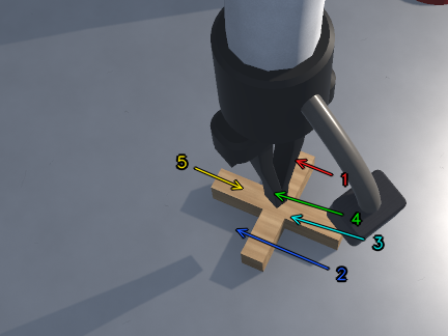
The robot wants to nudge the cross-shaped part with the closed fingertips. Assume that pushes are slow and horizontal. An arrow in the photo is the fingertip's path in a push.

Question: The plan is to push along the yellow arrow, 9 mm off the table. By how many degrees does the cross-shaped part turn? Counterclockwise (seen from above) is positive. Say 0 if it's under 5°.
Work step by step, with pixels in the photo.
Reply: The push goes from (195, 168) to (241, 188).
In the photo, it goes mostly right.
The center of mass is at (278, 209).
The push's line passes through the center of mass.
Pushing right, through the center of mass, slides it with almost no turn.
Answer: 0
